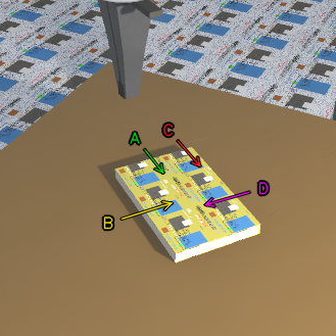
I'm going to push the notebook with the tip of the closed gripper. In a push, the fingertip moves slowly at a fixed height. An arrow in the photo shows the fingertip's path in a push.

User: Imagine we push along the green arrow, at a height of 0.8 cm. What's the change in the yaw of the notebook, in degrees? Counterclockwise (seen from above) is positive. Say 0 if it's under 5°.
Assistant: 0
